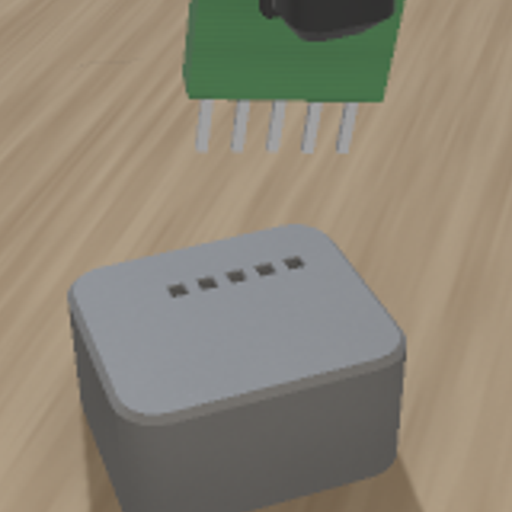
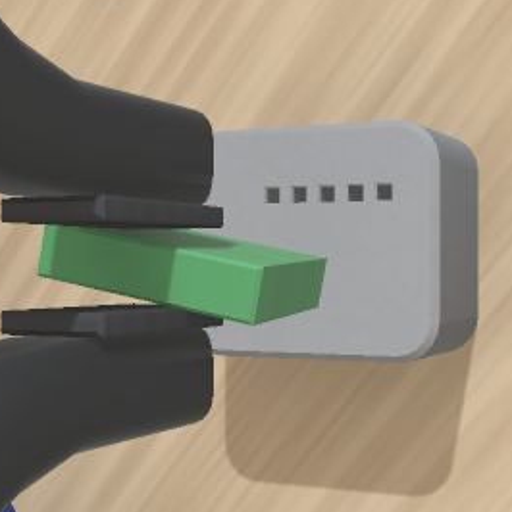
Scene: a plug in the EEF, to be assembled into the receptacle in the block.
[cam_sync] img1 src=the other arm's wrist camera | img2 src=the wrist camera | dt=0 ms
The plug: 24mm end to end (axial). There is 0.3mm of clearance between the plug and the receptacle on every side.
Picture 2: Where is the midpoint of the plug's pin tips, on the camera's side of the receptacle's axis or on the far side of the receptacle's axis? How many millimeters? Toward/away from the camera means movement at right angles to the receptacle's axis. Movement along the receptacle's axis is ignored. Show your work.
Picture 2: leading end at [252, 259], receptacle at [326, 194]
Picture 1: leading end at [271, 149], receptacle at [236, 276]
Let g be the gap along the axis, d the offset away from picture 2's camera, and s the offset downward in picture 2
s ≈ 7.5 mm
In picture 2 it looks 6.1 mm out along the axis: 0.4 g + 0.91 d - 0.07 s = 6.1
In picture 1 it looks 12.3 mm out along the axis: 0.8 g - 0.15 d - 0.58 s = 12.3
Solving: g = 20.5 mm, d = -1.7 mm
Answer: 1.7 mm to the camera's side
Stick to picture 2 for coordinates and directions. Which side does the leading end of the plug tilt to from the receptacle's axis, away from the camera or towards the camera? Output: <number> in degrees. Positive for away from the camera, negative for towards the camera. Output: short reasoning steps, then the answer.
If it were straight, the plug would be seen about 28° from end-on
It's seen about 20° from end-on
Its tail end leans 28 - 20 = 8° towards the camera, so its leading end points away from the camera
Answer: 8
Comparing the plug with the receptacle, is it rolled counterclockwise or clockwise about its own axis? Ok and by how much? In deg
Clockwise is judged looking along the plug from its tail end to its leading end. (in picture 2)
12° clockwise
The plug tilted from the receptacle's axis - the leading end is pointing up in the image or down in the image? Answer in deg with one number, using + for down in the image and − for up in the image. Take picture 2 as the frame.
-2
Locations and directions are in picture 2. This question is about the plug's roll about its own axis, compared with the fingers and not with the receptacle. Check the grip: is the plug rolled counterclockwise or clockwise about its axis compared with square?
Clockwise
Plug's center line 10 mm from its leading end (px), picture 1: [286, 56]
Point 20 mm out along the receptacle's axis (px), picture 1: [233, 121]
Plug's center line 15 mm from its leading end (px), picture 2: [191, 266]
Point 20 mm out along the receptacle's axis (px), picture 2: [245, 182]
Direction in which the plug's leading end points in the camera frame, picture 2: [0.29, -0.04, 0.95]
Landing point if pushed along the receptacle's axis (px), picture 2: [335, 260]
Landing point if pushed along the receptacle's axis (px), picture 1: [271, 313]
